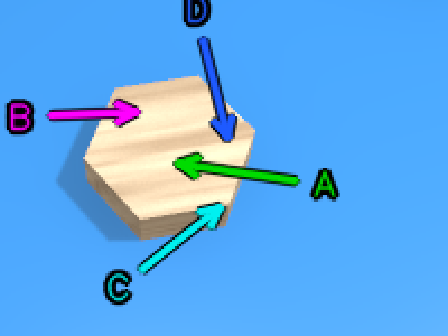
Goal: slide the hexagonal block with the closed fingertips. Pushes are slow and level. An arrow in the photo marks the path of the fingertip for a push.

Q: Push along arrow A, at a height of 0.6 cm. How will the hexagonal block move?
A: It slides along with almost no turn.
